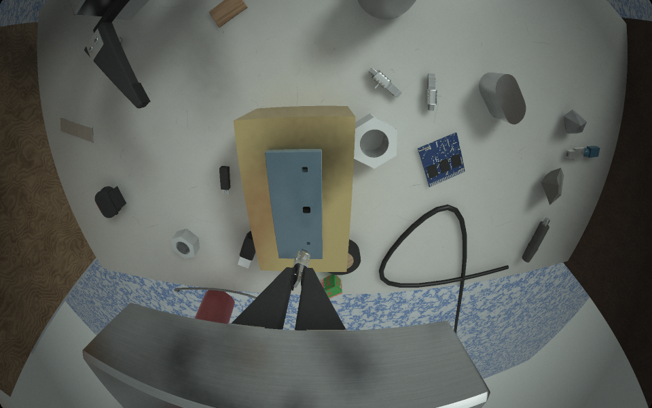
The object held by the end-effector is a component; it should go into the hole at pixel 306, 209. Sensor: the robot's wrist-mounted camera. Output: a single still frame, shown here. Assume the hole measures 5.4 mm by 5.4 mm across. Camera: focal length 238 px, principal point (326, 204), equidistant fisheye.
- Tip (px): (303, 252)
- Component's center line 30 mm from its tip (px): (297, 280)
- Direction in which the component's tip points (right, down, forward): [0.05, -0.42, 0.91]
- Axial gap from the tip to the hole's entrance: 16.3 mm
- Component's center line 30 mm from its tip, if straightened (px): (300, 283)
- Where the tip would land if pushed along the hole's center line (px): (305, 237)
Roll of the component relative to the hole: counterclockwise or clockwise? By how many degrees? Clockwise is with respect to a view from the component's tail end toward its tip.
Unclear from this view: somewhere between 64° clockwise and 22° clockwise. I'd look again from closer, or from another side.
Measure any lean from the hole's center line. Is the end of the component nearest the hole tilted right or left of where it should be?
right
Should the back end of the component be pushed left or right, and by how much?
Right, 4°
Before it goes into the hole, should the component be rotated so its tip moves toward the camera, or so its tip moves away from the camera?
It should be rotated so its tip moves toward the camera.
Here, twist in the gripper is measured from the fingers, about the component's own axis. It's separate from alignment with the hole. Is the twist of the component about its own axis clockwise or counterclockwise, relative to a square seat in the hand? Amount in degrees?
Hard to tell from this view: probably between 57° clockwise and 16° clockwise. A closer look or another angle would help.
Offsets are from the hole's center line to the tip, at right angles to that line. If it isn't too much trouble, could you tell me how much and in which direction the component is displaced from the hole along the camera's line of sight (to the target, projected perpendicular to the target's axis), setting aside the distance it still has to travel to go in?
25.2 mm away from the camera
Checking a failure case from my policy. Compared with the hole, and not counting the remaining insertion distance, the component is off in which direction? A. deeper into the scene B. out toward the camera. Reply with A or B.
A
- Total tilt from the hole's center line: 6°
